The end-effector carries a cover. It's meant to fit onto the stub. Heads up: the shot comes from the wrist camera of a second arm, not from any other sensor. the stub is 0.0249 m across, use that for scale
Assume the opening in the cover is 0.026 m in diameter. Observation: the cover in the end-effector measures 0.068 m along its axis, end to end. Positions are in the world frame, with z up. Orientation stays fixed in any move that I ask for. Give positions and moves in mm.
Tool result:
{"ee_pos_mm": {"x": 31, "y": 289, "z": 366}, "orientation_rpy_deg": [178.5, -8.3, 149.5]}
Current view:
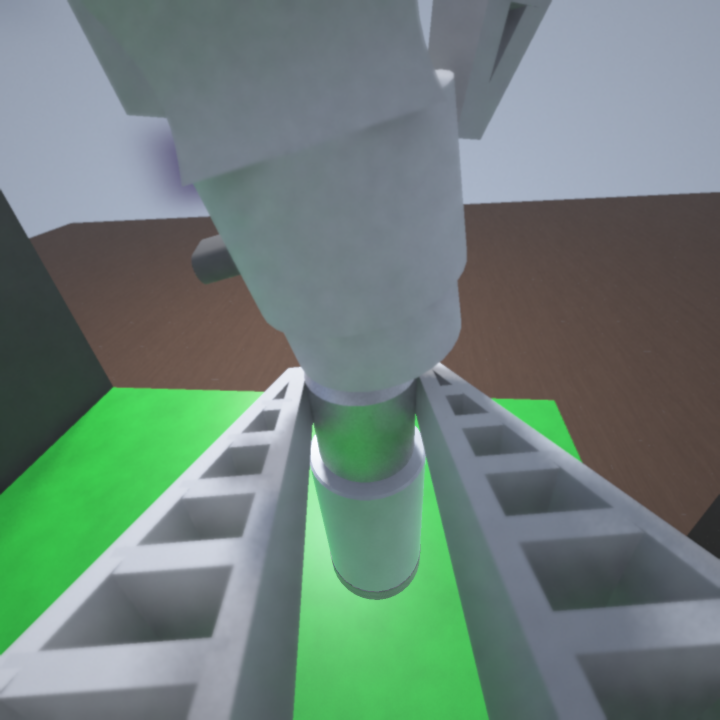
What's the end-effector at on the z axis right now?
366
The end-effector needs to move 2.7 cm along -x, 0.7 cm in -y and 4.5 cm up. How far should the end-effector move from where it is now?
{"x": -27, "y": -7, "z": 45}
